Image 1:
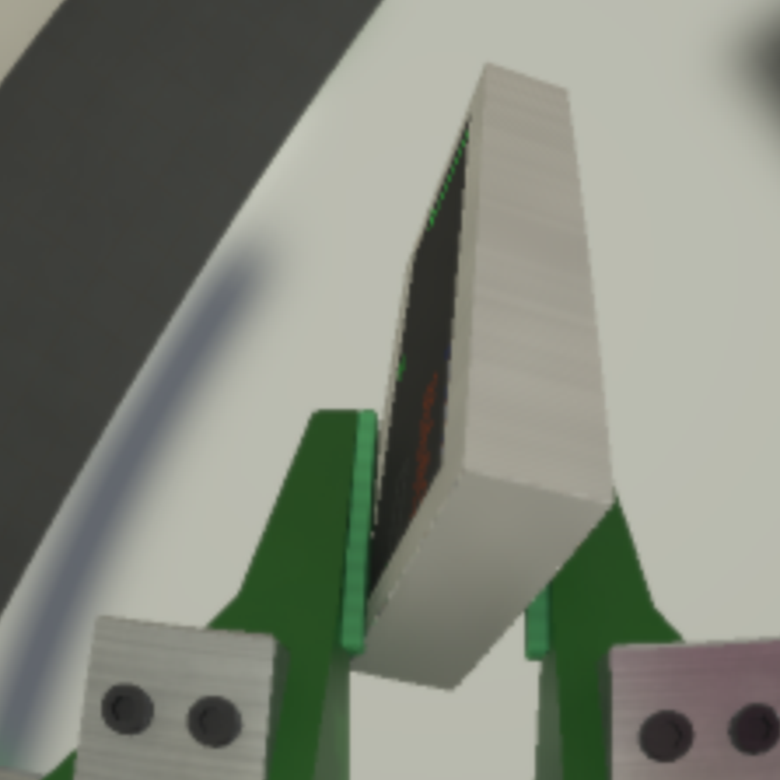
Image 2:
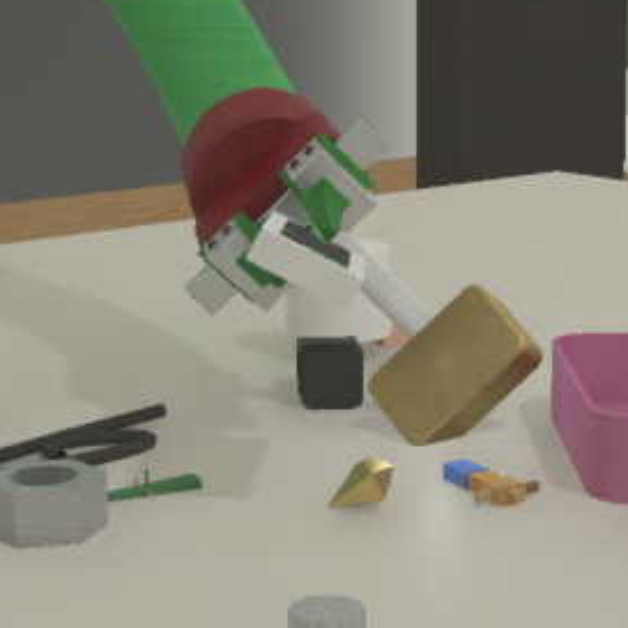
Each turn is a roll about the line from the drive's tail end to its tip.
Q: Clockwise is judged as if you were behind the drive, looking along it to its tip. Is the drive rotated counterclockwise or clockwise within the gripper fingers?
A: Clockwise
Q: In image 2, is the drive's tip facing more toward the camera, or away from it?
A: Toward
